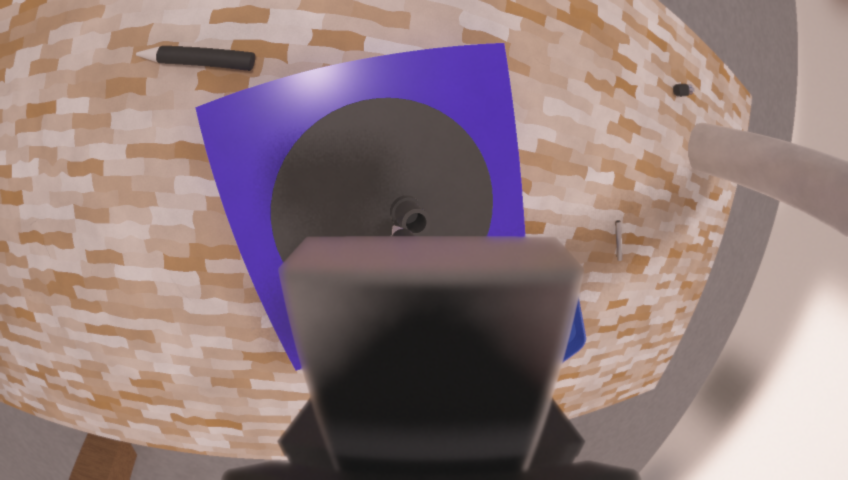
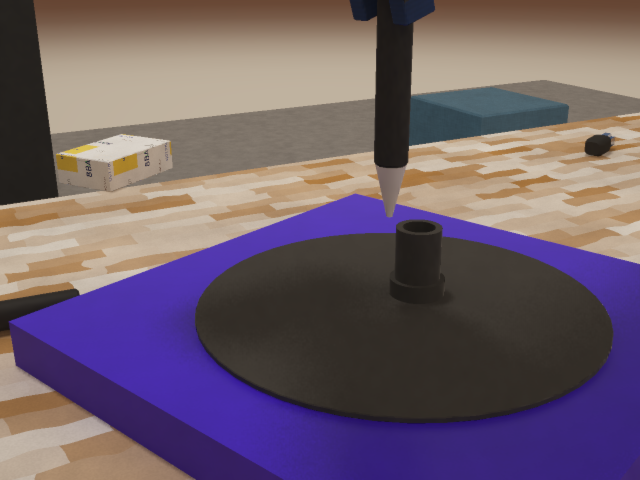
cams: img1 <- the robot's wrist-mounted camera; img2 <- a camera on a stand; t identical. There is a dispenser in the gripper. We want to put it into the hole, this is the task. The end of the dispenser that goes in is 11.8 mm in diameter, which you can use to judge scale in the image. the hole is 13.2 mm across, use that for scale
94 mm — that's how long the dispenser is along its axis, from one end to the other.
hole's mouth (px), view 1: (416, 223)
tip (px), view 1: (394, 227)
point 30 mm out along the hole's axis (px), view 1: (430, 239)
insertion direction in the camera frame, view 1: [-0.30, -0.36, 0.88]
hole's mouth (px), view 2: (419, 226)
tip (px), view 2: (389, 216)
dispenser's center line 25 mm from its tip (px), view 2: (391, 152)
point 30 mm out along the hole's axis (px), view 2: (422, 153)
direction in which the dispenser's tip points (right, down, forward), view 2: [0.00, 0.93, 0.36]
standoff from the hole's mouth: 7.6 mm
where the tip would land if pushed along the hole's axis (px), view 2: (388, 234)
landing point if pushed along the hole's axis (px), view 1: (391, 223)

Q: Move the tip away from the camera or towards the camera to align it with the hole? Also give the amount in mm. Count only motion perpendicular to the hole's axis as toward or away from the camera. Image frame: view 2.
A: away, 10.2 mm

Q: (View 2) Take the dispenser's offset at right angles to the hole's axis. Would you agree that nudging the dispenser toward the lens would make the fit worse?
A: Yes
